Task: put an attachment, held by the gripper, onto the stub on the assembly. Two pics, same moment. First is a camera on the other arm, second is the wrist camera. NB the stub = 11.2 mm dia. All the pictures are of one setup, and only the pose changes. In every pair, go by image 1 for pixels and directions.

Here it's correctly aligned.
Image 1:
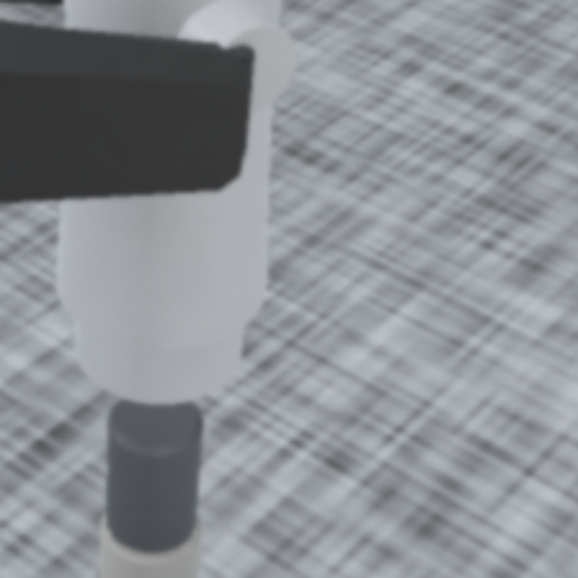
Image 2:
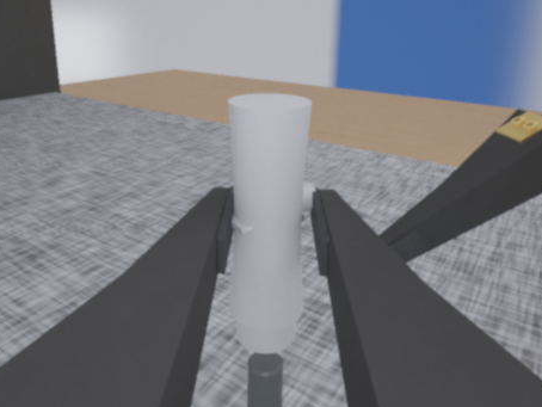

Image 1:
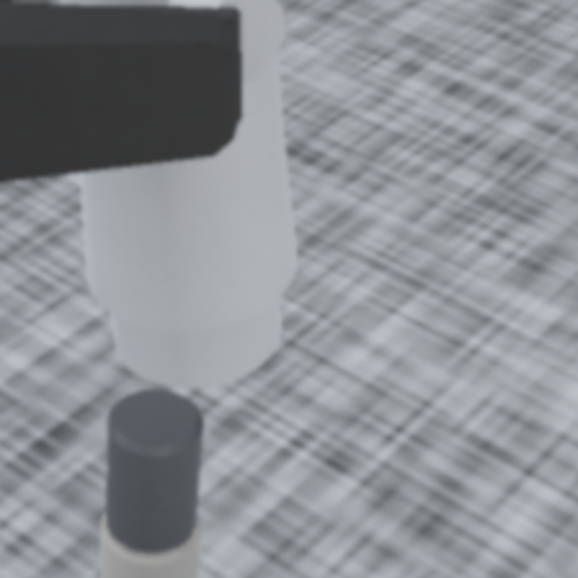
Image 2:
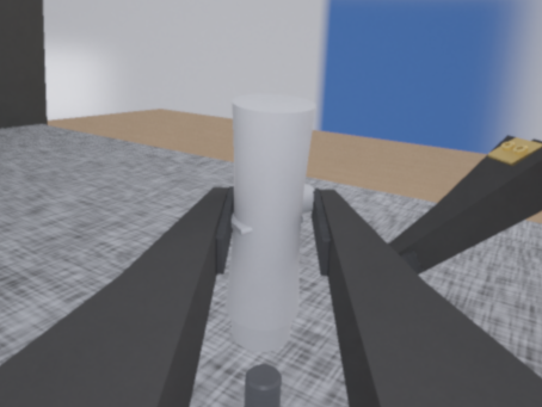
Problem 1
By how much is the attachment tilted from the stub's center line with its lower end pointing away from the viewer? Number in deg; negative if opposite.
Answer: 0
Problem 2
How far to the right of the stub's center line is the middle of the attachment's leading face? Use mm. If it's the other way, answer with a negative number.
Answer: 4
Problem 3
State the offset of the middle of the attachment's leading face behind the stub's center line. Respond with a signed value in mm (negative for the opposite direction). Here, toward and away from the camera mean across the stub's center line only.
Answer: 1
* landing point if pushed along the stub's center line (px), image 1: [192, 413]

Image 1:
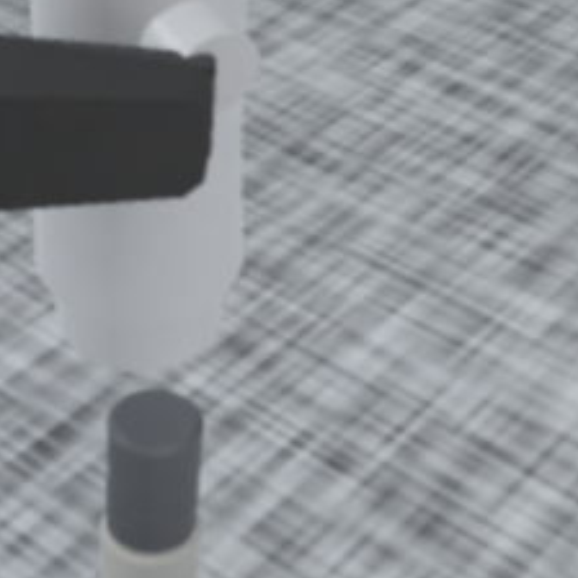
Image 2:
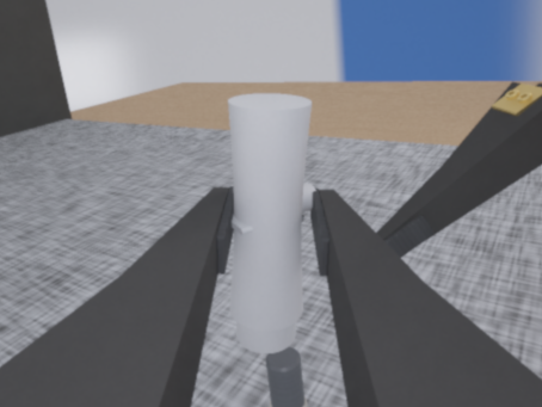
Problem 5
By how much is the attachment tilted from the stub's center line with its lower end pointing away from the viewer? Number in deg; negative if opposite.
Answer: 7
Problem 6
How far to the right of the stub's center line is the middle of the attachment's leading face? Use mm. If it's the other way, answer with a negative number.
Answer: -2
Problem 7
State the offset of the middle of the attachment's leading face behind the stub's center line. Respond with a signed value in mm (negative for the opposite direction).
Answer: 4
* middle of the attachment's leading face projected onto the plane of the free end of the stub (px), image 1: [136, 390]
